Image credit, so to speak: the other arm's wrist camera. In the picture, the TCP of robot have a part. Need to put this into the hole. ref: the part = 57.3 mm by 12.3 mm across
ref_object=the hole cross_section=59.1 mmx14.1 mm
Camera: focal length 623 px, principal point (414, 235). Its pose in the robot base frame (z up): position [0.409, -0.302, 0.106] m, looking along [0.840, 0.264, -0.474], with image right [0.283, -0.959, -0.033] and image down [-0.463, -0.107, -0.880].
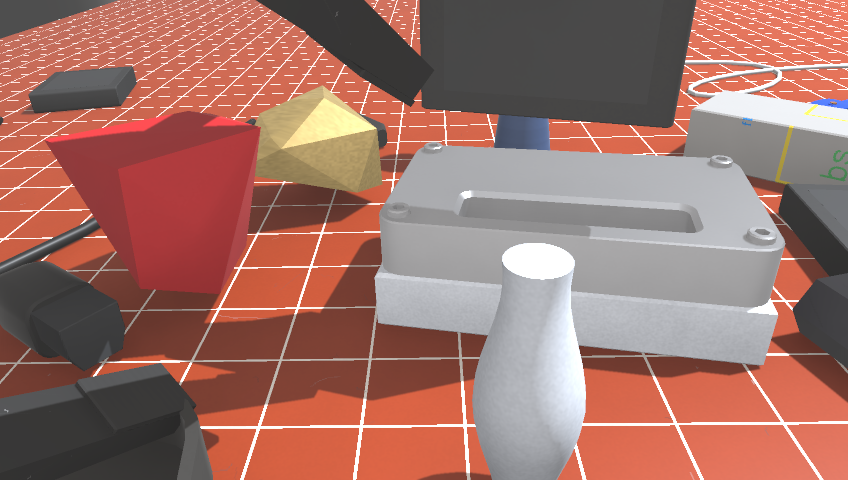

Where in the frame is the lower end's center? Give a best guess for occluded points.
(543, 110)
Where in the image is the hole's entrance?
(573, 210)
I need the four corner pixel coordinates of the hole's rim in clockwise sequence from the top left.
(465, 191), (689, 206), (699, 231), (456, 214)
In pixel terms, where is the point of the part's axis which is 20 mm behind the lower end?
(549, 22)
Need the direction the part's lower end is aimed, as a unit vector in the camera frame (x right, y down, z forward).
[0.03, 0.87, 0.49]
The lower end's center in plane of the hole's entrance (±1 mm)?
No
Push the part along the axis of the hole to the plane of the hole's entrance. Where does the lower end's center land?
(535, 215)
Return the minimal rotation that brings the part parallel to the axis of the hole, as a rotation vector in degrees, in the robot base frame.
[-1, 1, 0]
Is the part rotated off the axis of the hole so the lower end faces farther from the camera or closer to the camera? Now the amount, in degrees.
Farther, 1°
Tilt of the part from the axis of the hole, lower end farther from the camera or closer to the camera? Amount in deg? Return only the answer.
Farther, 1°
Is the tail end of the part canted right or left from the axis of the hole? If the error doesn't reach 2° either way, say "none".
none
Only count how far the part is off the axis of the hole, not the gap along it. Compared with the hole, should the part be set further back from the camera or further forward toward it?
Further back
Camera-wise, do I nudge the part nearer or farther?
farther
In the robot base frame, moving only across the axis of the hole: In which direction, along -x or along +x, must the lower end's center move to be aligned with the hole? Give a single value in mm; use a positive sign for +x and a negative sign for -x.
5.4
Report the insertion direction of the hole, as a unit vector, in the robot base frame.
[0.00, 0.00, -1.00]
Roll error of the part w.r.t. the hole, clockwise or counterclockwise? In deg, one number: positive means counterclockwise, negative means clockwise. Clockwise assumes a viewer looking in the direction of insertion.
-6
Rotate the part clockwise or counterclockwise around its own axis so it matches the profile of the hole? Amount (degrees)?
Counterclockwise, 6°
